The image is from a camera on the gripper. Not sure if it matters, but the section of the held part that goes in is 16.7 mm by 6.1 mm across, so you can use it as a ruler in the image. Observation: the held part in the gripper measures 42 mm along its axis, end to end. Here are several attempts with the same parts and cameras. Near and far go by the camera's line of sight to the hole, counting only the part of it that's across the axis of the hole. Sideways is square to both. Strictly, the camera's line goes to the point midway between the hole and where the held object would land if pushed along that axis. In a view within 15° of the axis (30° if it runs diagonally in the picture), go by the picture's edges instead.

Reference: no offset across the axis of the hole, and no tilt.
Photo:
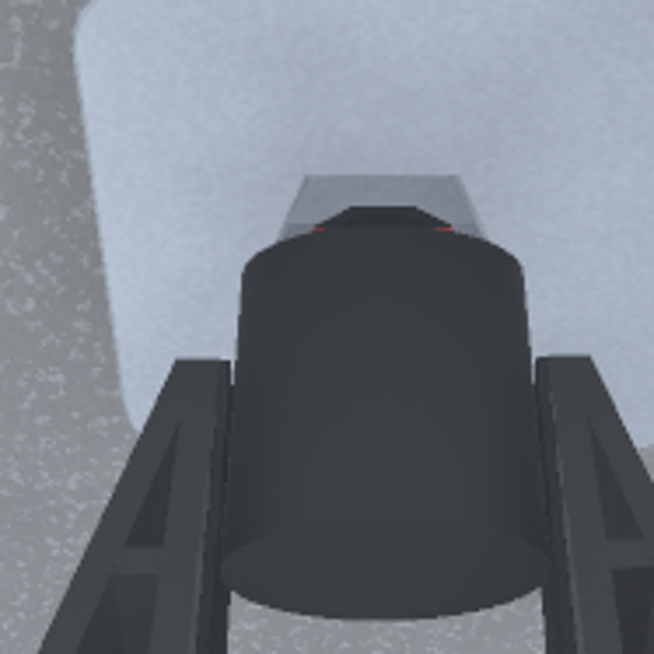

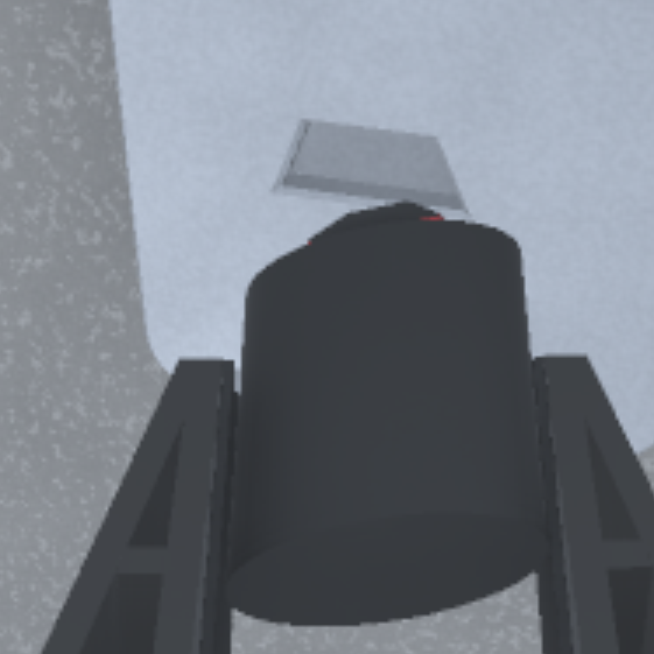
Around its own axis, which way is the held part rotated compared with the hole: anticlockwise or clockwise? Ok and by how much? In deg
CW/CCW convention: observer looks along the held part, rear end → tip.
anticlockwise, 12°

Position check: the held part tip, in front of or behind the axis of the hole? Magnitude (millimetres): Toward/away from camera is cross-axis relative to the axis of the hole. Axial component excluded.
in front, 4.7 mm

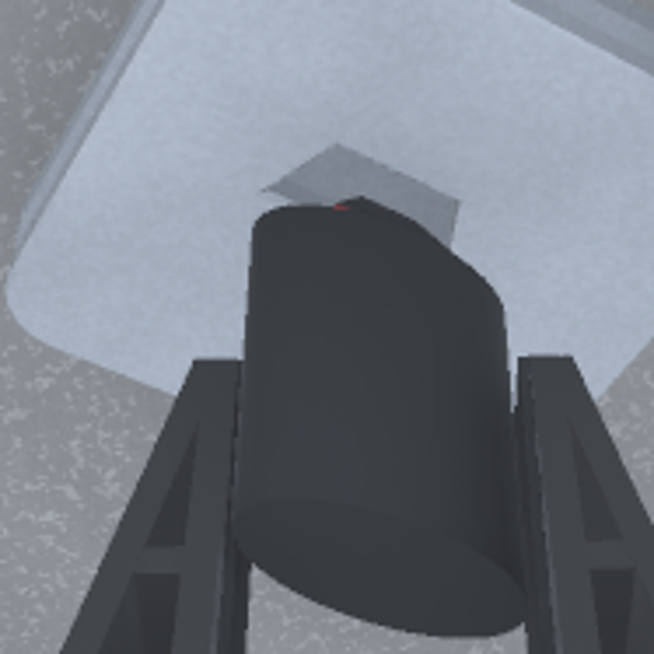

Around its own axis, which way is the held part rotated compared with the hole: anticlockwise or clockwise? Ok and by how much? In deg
0°

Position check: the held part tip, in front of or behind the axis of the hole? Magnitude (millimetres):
in front, 0.3 mm

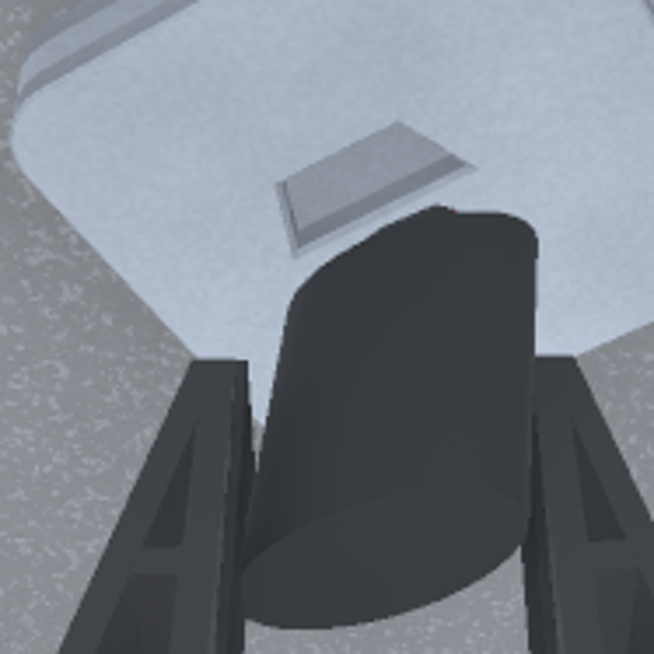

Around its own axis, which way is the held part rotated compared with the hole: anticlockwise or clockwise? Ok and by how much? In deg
clockwise, 1°

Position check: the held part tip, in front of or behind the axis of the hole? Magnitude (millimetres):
in front, 0.7 mm

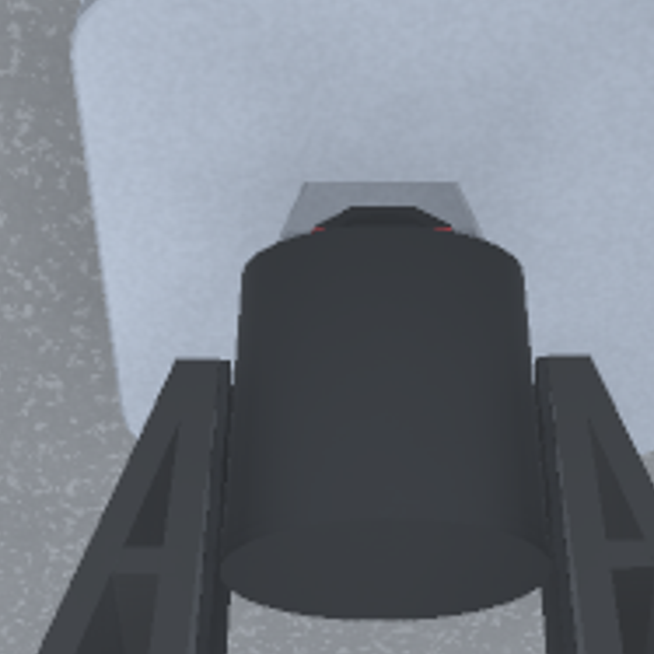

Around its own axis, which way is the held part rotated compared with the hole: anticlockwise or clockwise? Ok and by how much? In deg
0°

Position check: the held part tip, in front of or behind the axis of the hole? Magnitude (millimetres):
in front, 0.3 mm

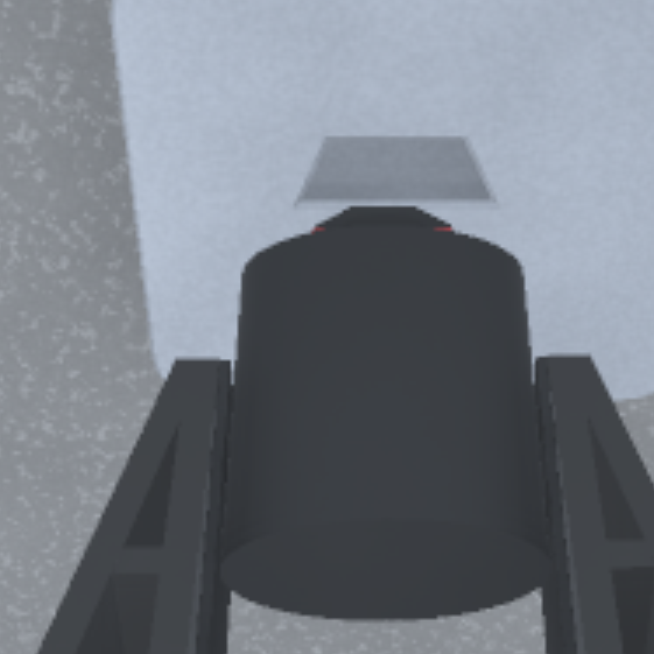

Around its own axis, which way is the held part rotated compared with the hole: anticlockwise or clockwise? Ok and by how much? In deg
0°

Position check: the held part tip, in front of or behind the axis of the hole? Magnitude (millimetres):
in front, 4.8 mm

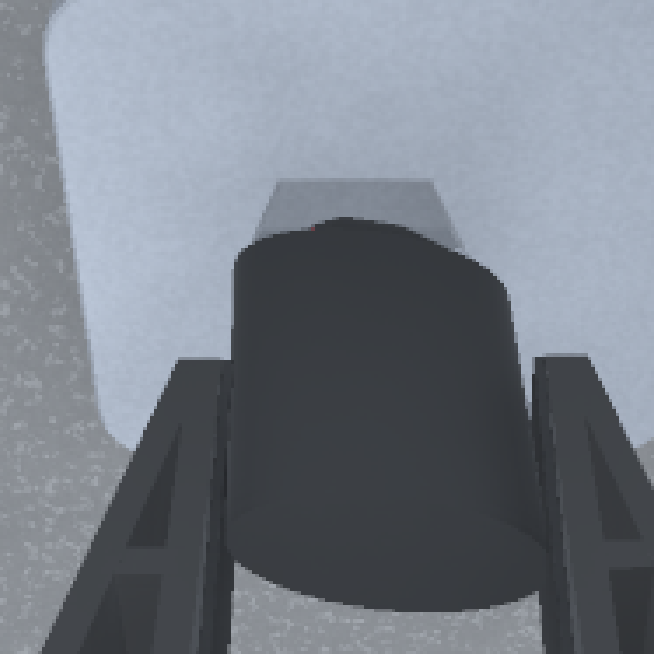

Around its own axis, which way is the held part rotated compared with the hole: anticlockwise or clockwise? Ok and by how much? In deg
clockwise, 13°

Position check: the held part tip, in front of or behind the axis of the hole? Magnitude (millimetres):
behind, 1.3 mm

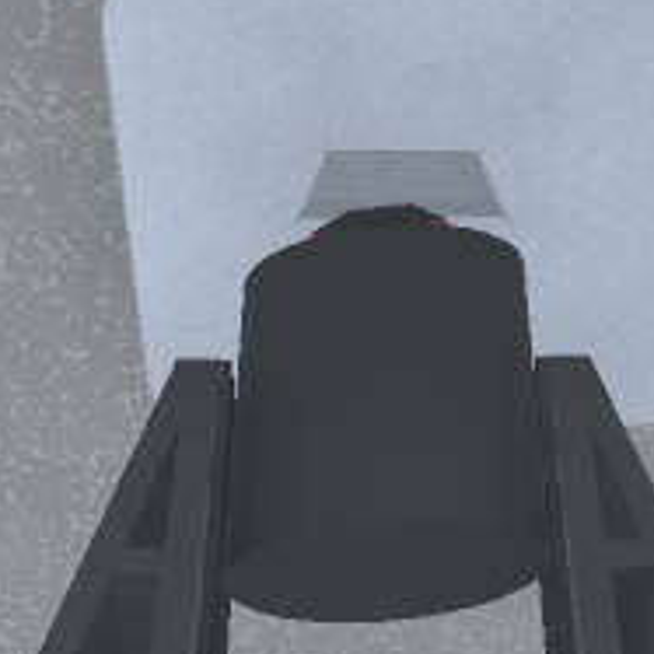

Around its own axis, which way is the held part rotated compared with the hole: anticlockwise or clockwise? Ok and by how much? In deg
anticlockwise, 7°

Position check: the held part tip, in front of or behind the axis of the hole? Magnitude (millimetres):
in front, 0.1 mm
